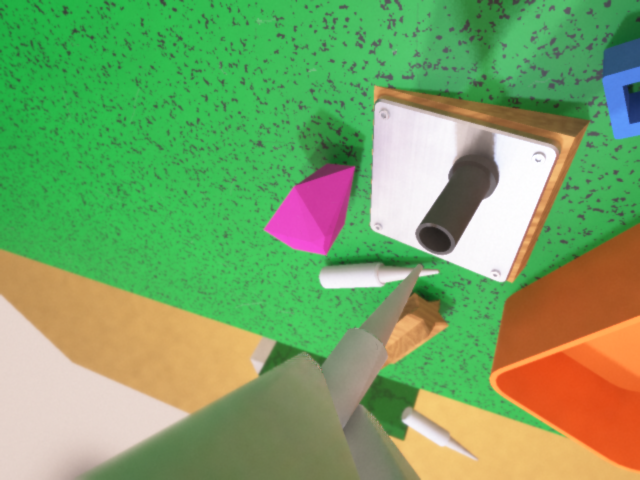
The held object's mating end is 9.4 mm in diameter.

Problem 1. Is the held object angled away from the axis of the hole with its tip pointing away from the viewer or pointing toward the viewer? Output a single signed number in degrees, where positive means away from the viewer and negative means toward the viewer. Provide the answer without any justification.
+1
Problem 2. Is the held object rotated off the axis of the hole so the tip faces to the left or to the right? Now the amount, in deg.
2° right
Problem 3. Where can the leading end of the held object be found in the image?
(420, 266)
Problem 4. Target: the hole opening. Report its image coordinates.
(434, 239)
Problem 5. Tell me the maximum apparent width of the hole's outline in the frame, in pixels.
34
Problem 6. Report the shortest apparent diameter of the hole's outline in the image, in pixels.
22
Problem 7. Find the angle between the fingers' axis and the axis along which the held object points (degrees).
56
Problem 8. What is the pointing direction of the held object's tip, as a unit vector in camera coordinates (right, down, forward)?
[0.56, -0.61, 0.56]
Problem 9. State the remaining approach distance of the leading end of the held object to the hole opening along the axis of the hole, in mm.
12 mm
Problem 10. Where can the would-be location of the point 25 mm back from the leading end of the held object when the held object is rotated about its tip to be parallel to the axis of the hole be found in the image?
(383, 324)
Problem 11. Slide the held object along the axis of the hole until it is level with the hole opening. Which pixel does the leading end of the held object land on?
(435, 241)
